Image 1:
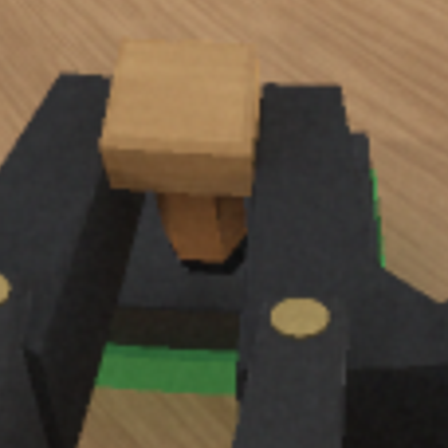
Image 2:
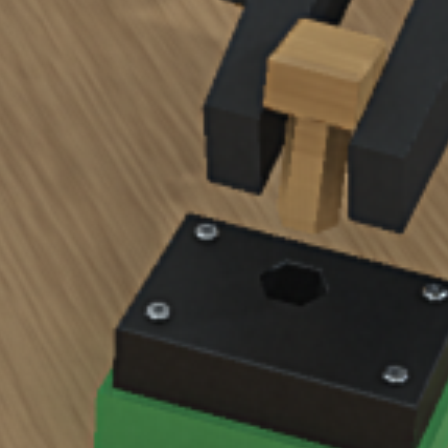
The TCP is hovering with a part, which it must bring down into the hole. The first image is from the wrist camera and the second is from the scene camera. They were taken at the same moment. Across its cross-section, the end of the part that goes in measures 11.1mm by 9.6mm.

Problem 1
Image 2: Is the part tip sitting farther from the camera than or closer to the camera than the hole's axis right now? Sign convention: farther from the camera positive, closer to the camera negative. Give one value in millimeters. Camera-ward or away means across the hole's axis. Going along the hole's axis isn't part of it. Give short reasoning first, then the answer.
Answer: Image 2: tip at (307, 216), hole at (293, 283)
Image 1: tip at (204, 230), hole at (212, 243)
Let g be the gap along the axis, d the offset away from image 2's camera, and s the offset to the right in image 2
s ≈ 1.2 mm
In image 2 it looks 11.4 mm out along the axis: 0.78 g + 0.62 d = 11.4
In image 1 it looks 2.0 mm out along the axis: 0.54 g - 0.83 d - 0.09 s = 2.0
Solving: g = 11.0 mm, d = 4.6 mm
Final answer: 4.6
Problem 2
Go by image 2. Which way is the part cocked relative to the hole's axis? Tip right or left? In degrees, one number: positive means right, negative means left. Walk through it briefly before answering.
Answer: Tip at (307, 216)
30 mm back along its center line: (327, 62)
If it were straight, that would be at (321, 70)
The difference has a component of 4.6 px right
At about 6.11 px/mm, that's 4.6 / 6.11 = 0.8 mm
Its back end leans asin(0.8 / 30) = 2° that way, so its tip points left
Final answer: -2
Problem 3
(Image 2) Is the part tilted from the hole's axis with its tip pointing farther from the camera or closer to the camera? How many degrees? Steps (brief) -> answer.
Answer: If it were straight, the part would be seen about 53° from end-on
It's seen about 58° from end-on
Its back end leans 58 - 53 = 5° farther from the camera, so its tip points closer to the camera
Final answer: 5° closer
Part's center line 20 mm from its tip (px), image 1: (191, 153)
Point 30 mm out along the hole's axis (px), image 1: (196, 116)
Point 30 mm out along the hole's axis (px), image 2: (307, 140)
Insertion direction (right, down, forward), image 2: [-0.14, 0.81, 0.57]
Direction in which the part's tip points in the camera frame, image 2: [-0.16, 0.86, 0.49]
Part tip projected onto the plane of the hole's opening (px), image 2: (302, 267)
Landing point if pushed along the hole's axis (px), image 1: (210, 269)
